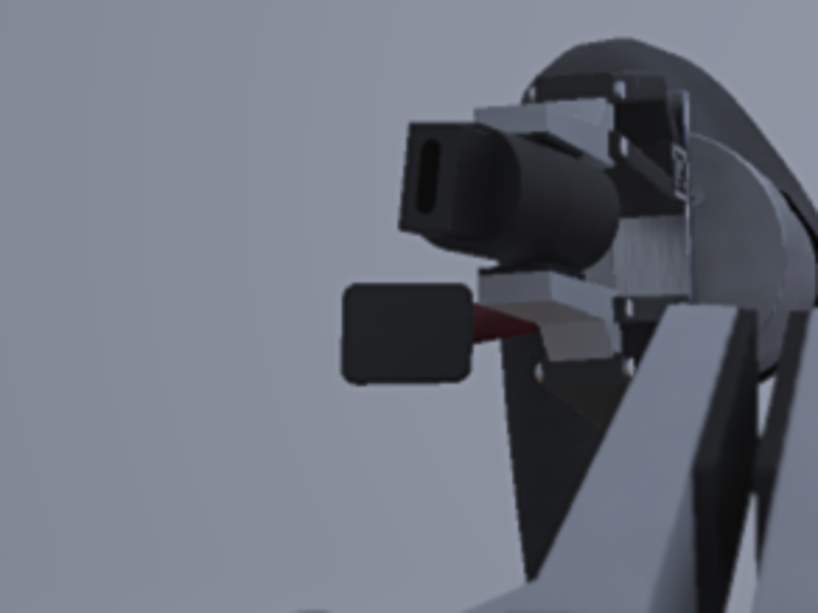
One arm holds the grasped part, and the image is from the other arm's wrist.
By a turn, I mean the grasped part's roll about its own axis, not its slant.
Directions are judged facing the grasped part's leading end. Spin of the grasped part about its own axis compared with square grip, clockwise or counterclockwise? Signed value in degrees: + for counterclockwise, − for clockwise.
-7
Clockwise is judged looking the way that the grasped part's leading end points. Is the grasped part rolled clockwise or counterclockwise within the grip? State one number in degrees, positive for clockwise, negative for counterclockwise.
-7
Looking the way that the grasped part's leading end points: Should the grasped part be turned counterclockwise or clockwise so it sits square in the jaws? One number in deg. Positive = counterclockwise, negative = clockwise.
-7
